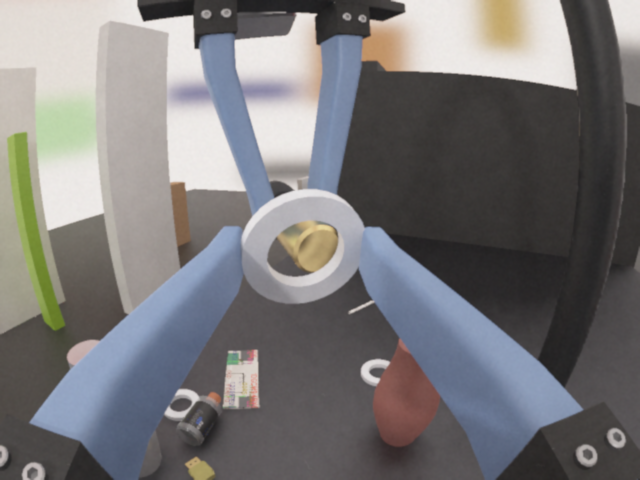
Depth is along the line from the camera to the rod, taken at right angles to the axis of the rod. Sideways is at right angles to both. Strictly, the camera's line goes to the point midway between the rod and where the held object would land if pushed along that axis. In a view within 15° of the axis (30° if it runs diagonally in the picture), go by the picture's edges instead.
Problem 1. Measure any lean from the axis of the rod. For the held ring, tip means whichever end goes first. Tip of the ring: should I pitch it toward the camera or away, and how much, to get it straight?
Away, 4°
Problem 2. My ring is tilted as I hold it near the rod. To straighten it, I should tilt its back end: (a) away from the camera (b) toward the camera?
b
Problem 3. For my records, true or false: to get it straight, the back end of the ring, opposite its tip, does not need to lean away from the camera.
True
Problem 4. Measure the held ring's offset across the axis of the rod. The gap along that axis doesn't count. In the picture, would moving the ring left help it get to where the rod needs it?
No
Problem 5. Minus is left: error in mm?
-3.7 mm
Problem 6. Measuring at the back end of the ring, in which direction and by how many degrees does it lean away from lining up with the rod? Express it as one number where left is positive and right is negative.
+10°
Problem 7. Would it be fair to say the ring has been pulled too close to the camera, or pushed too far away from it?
pulled
